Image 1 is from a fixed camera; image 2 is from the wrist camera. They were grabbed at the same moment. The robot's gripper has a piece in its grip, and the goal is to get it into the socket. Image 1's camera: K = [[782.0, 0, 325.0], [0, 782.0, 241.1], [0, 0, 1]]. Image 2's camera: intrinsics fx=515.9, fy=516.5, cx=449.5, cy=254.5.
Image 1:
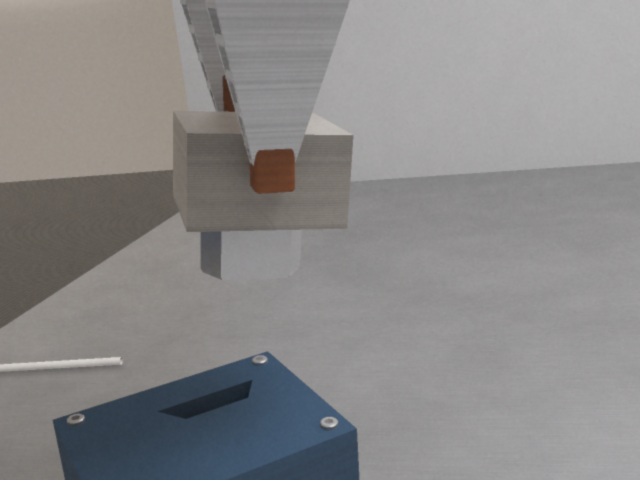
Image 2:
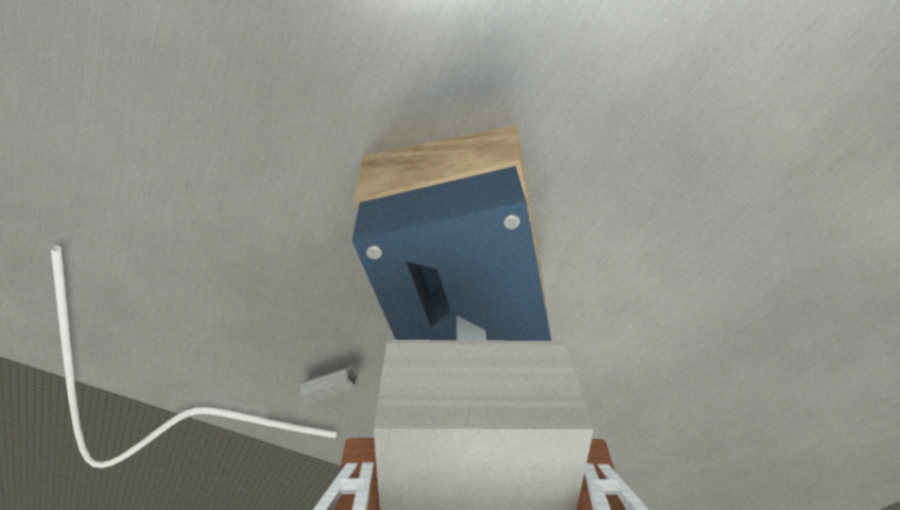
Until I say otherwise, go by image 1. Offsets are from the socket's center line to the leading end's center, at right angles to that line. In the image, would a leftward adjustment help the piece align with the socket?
Yes
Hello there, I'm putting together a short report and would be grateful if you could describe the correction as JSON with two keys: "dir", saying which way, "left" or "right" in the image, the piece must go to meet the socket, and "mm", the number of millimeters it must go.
{"dir": "left", "mm": 15.3}
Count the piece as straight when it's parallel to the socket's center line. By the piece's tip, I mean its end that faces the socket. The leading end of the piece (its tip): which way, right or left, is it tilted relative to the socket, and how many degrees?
Left, 7°
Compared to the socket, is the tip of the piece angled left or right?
Left.
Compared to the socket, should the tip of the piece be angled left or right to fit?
Right.
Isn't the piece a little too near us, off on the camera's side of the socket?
Yes
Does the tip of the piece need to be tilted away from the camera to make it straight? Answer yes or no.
yes
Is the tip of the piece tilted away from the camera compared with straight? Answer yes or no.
no
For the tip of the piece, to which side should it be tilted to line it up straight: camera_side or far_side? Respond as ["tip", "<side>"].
["tip", "far_side"]
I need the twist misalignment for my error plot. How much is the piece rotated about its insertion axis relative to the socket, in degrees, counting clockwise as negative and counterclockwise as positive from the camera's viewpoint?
-15°
